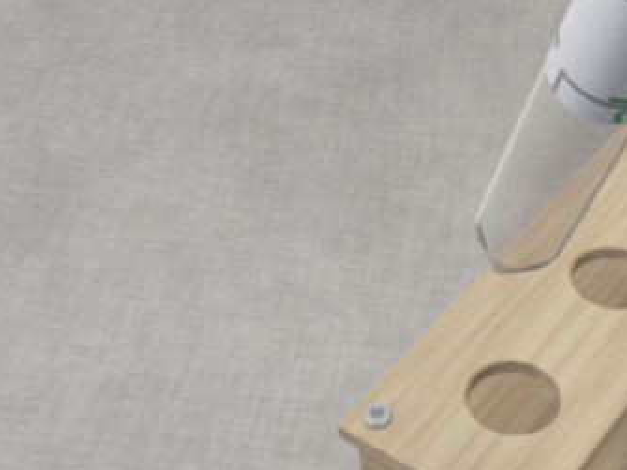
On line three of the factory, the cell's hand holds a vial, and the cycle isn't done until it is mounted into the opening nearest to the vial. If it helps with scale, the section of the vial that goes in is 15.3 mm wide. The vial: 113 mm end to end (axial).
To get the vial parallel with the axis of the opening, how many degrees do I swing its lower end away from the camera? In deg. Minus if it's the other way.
-17
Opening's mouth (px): (514, 395)
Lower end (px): (501, 266)
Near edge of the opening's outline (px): (511, 433)
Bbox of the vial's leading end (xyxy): [490, 256, 511, 275]
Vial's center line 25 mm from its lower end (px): (540, 193)
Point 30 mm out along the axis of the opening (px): (524, 288)
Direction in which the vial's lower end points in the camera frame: [-0.21, 0.38, 0.90]
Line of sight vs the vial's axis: 30 degrees
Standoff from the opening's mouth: 36.1 mm
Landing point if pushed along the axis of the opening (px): (492, 398)
